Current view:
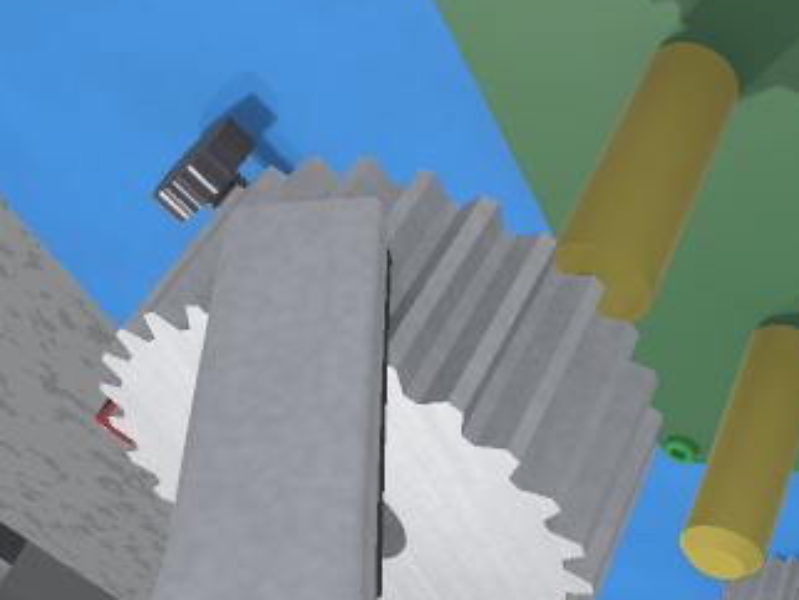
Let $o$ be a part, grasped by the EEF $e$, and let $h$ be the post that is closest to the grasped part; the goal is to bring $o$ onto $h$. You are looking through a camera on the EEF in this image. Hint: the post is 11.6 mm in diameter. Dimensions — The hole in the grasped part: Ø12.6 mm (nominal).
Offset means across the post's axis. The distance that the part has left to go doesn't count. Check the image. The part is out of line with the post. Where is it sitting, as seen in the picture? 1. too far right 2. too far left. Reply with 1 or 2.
2

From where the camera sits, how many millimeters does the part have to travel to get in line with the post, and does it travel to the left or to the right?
11.2 mm, to the right

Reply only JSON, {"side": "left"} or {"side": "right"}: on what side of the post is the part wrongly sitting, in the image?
{"side": "left"}

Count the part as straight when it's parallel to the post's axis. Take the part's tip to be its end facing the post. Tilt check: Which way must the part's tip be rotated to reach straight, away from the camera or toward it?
The tip must be rotated 3° toward the camera.

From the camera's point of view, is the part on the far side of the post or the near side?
The near side

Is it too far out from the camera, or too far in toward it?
Too far in toward the camera, 8.2 mm.
